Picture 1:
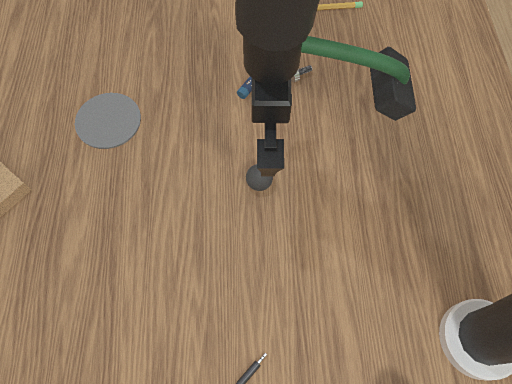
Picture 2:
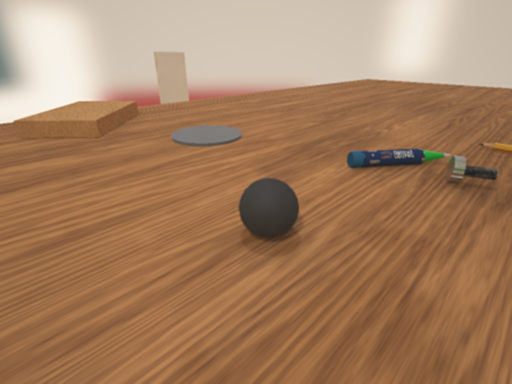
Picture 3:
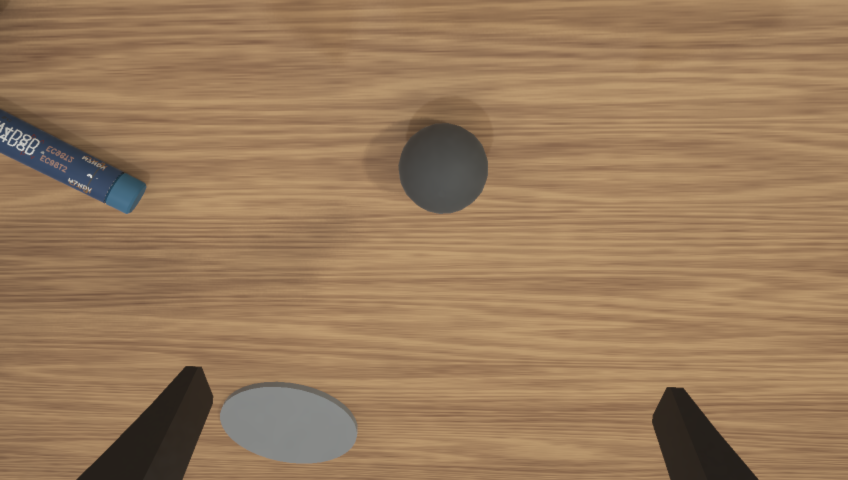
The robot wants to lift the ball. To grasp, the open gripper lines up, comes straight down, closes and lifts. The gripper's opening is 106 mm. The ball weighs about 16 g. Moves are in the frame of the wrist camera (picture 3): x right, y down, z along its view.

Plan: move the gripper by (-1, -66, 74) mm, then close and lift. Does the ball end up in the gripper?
No

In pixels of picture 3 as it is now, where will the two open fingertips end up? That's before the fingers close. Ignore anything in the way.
(286, 155) and (567, 164)

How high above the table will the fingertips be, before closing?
33 mm
